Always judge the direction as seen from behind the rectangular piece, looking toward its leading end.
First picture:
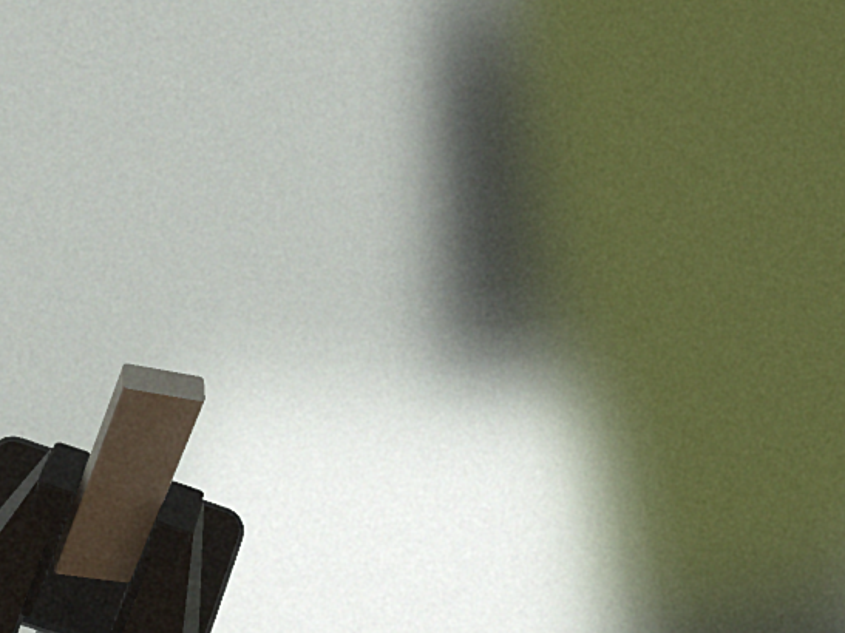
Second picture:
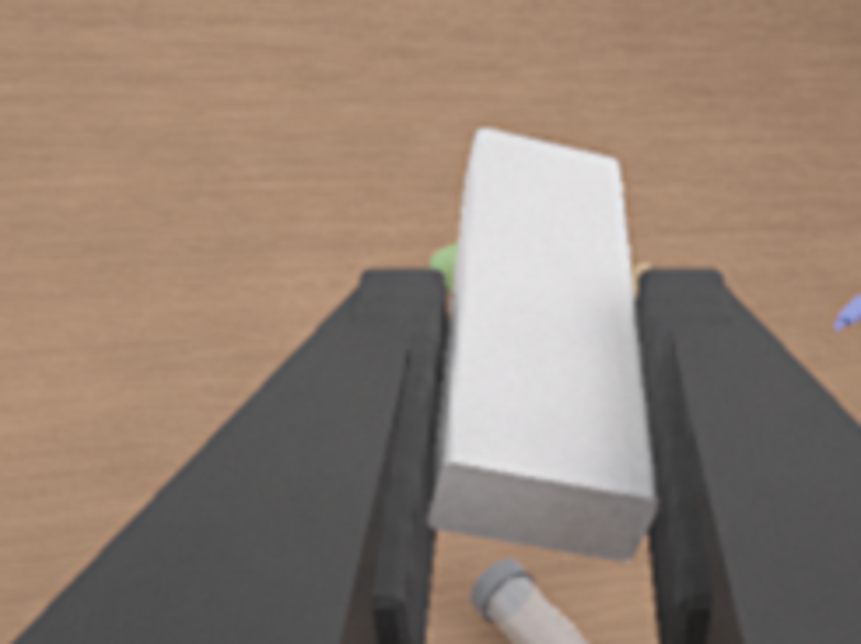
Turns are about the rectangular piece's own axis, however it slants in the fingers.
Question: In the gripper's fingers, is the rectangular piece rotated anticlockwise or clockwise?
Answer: clockwise
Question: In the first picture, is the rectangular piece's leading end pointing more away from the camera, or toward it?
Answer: toward
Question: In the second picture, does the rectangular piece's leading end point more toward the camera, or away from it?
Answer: away
